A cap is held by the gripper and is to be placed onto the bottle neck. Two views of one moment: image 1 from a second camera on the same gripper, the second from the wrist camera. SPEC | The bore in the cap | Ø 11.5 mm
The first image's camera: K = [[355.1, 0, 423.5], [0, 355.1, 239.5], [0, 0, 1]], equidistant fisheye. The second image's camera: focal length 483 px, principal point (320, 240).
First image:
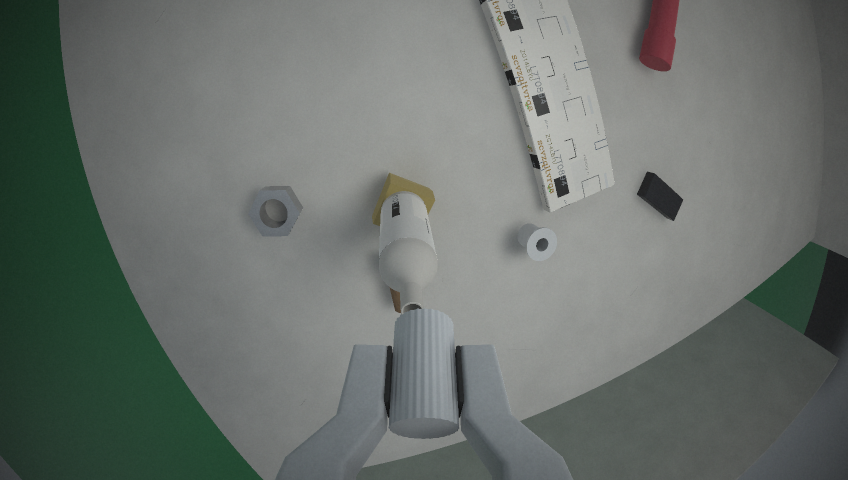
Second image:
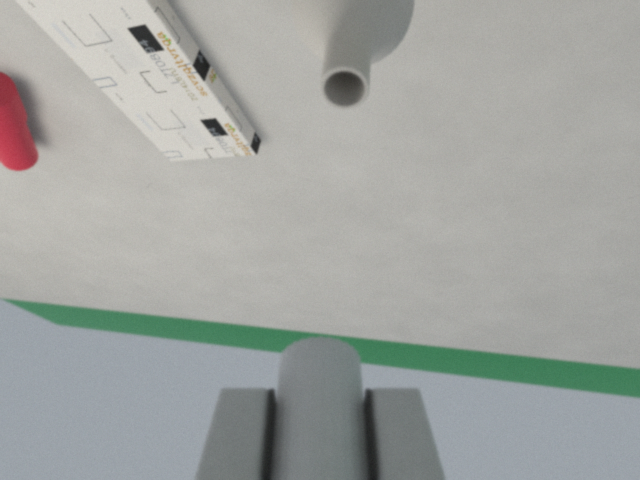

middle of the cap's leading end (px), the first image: (424, 326)
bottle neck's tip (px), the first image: (412, 311)
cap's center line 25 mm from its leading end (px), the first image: (424, 410)
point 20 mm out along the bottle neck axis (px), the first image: (415, 345)
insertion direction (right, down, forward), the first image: [-0.09, -0.51, 0.86]
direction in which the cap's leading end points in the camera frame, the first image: [0.00, -0.66, 0.75]
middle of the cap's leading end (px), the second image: (319, 361)
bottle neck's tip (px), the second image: (344, 89)
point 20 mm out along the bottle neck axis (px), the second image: (338, 155)
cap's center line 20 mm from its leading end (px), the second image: (319, 461)
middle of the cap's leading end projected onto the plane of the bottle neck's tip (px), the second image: (334, 202)
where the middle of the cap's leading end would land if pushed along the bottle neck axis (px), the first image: (413, 244)
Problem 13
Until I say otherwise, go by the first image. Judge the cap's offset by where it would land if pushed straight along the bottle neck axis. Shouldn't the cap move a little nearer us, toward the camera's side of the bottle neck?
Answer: No
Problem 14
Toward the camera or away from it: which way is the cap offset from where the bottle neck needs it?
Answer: Toward
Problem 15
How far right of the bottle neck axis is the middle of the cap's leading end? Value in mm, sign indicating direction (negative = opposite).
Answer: 3.3
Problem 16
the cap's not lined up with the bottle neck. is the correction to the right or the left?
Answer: to the left
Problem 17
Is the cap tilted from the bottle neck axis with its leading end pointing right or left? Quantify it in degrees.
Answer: right, 6°
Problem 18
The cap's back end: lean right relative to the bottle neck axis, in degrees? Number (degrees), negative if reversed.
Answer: -6
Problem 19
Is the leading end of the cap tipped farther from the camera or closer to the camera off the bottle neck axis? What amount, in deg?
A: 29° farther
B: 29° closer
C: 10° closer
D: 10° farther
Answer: C
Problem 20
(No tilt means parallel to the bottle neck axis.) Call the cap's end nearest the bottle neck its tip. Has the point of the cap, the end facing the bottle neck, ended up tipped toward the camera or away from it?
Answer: Toward the camera
